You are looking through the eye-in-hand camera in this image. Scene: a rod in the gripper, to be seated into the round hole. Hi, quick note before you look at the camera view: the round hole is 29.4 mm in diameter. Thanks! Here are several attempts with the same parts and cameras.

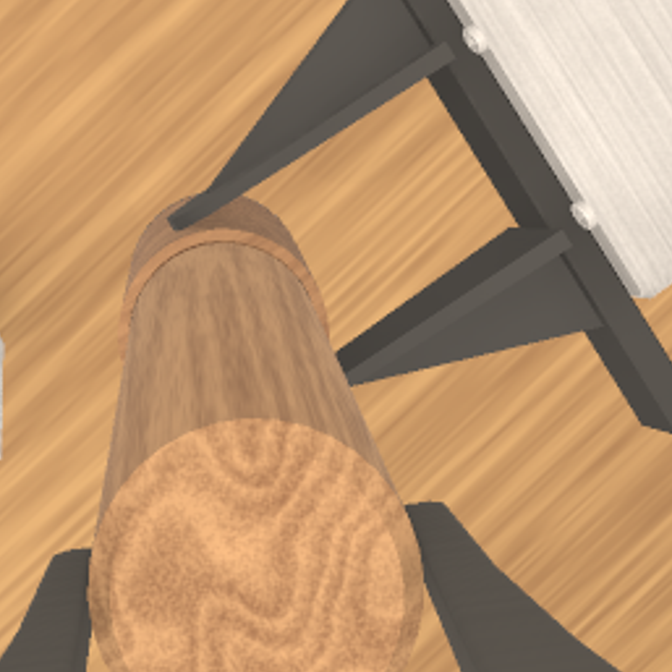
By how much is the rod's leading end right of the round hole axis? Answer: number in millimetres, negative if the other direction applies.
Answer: 0
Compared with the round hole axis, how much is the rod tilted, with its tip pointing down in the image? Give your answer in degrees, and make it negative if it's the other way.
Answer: 0
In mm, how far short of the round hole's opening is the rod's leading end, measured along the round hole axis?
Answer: Unclear when looking along the axis: about 0 to 9 mm. A side view would settle it.

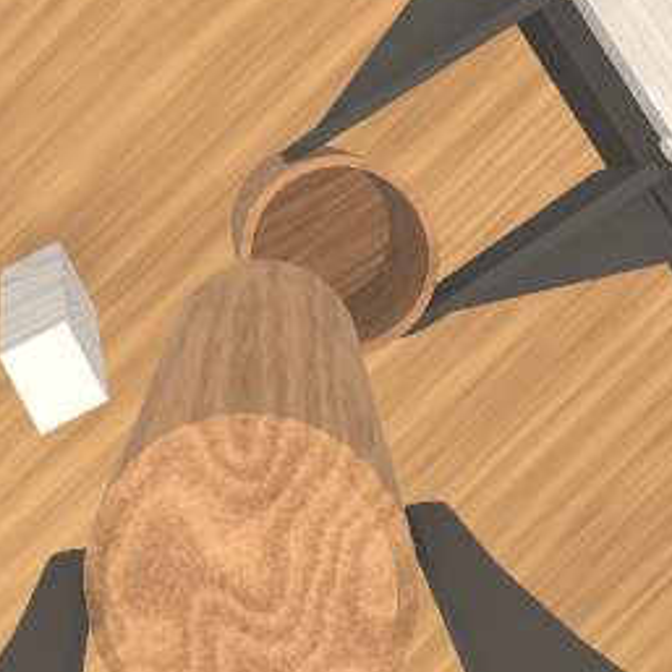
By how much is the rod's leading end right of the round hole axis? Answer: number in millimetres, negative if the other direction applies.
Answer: -13
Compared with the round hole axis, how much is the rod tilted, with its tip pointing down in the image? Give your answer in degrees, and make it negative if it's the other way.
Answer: -1
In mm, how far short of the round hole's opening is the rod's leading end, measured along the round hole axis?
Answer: Unclear when looking along the axis: about 0 to 24 mm. A side view would settle it.

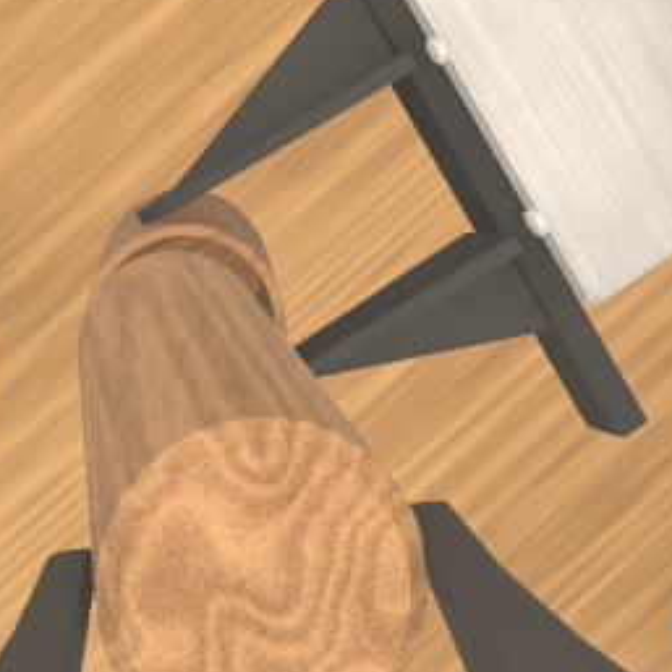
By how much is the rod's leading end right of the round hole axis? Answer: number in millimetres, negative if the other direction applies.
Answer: -2
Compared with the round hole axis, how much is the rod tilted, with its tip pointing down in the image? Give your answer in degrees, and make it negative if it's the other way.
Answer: 1
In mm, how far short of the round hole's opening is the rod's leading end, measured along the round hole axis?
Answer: Unclear when looking along the axis: about 0 to 20 mm. A side view would settle it.

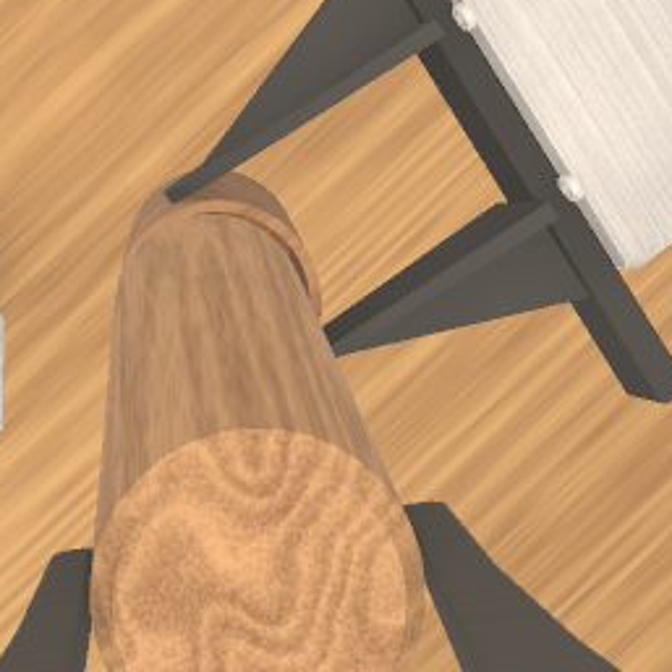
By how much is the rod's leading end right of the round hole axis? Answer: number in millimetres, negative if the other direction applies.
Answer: -2
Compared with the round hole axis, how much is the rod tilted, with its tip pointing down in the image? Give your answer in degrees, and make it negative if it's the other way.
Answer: -3
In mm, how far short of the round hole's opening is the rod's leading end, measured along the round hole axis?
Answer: Unclear when looking along the axis: about 0 to 16 mm. A side view would settle it.

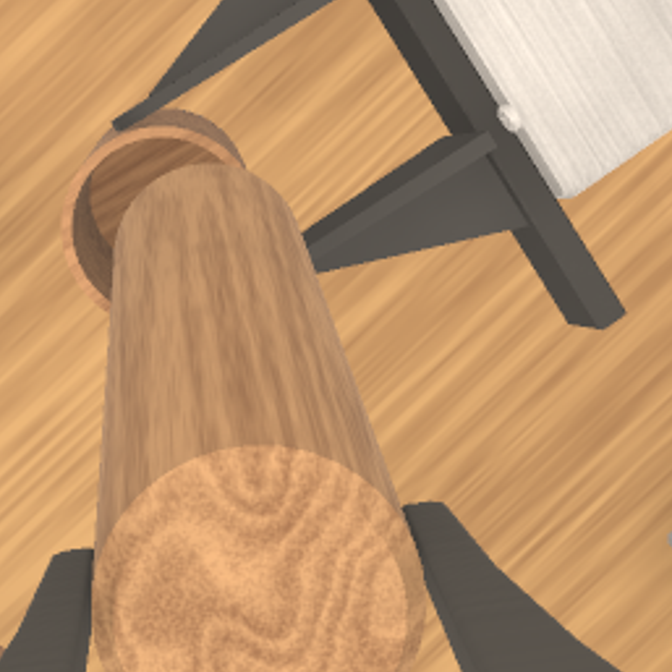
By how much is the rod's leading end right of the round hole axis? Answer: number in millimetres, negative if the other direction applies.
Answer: 7
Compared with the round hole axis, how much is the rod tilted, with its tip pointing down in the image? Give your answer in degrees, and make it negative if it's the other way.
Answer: -8
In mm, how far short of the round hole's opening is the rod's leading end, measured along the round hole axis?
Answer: Unclear when looking along the axis: about 0 to 22 mm. A side view would settle it.

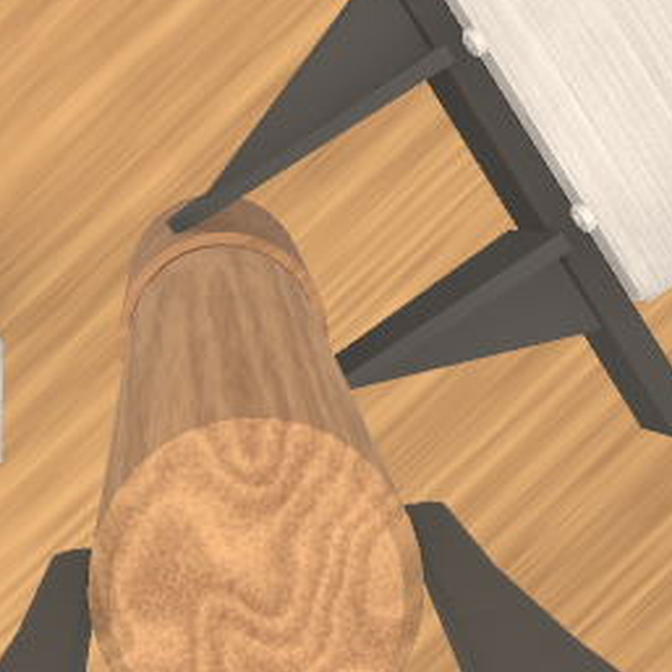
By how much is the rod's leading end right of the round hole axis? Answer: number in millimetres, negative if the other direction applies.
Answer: 0
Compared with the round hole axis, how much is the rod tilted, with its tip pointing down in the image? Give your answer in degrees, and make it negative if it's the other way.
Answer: 0
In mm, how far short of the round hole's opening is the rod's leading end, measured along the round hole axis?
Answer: Unclear when looking along the axis: about 0 to 9 mm. A side view would settle it.

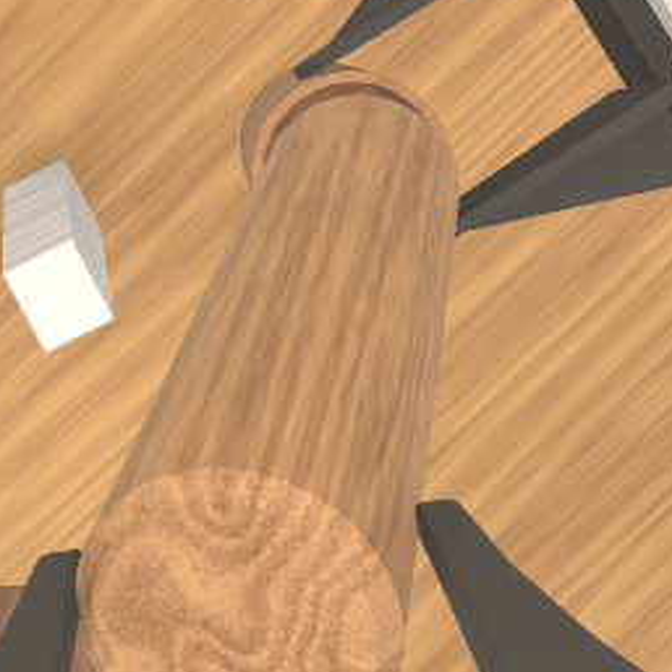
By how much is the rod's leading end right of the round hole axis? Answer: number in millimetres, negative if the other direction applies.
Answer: 0
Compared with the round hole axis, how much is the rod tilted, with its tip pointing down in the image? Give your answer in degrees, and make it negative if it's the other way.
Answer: -15
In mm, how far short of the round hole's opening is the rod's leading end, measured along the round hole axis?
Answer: Unclear when looking along the axis: about 0 to 23 mm. A side view would settle it.

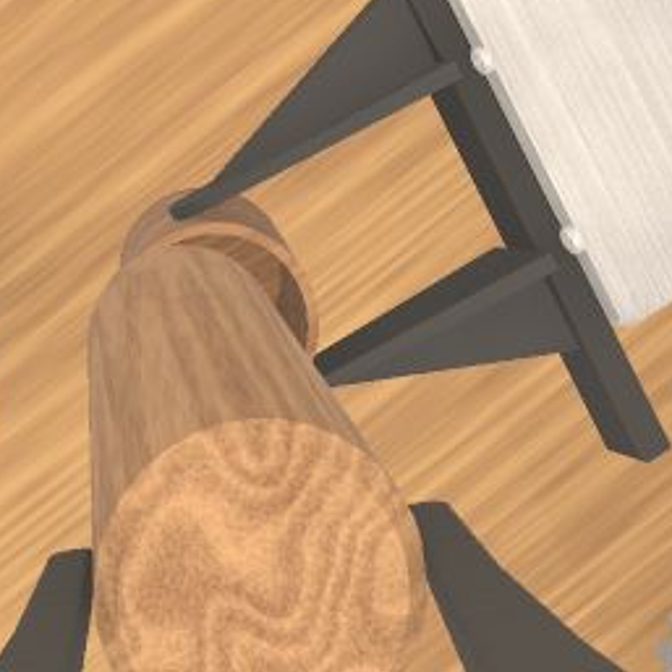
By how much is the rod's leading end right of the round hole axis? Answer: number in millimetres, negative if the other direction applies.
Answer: -6
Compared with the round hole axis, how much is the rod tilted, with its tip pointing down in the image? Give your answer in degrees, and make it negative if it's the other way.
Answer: 0
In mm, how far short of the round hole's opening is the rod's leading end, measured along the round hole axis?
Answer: Unclear when looking along the axis: about 0 to 16 mm. A side view would settle it.
